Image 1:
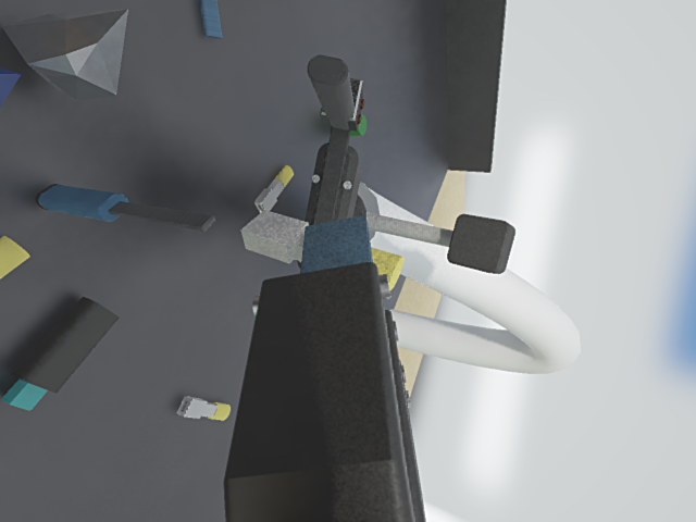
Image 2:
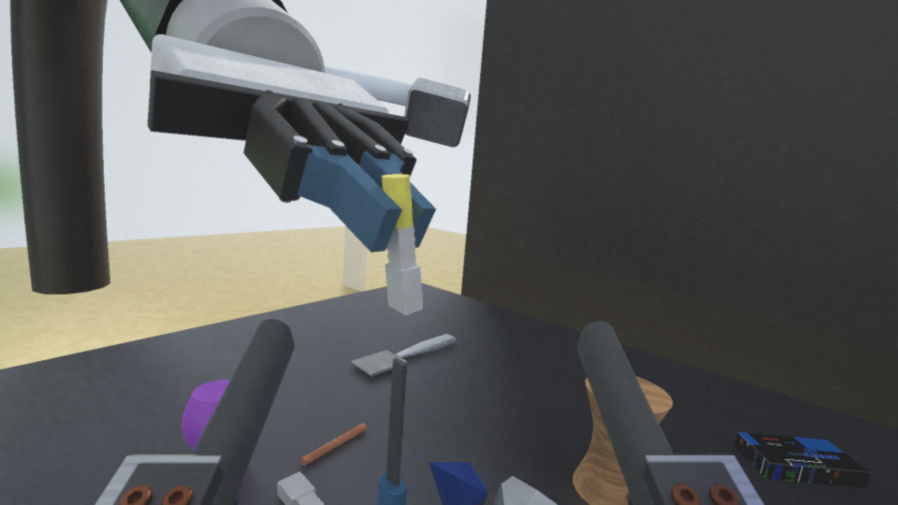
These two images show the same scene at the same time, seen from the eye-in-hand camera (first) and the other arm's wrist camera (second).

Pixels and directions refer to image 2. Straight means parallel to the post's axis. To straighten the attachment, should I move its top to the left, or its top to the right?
Top to the right

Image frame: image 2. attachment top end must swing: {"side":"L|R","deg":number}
{"side":"R","deg":7.3}

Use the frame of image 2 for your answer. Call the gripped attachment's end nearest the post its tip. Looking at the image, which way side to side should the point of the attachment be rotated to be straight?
Left

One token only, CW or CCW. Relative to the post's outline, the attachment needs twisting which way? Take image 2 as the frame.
CCW

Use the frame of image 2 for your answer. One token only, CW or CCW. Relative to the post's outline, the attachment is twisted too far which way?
CW

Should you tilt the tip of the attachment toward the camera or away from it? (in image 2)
toward

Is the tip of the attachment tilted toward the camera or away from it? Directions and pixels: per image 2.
away

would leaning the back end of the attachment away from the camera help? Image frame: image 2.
yes

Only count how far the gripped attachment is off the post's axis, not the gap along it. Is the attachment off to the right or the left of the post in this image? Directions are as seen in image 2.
The right

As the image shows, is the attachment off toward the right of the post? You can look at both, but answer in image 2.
Yes

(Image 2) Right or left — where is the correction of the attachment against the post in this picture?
Left

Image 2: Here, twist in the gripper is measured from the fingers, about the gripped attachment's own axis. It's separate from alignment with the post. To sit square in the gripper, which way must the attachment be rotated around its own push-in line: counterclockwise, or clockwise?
It must be rotated counterclockwise, by 8.2 degrees.

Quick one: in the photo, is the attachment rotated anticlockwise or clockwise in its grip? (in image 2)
It's rotated clockwise in its grip.

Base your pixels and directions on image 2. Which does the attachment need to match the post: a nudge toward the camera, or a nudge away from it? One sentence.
It needs a nudge toward the camera.
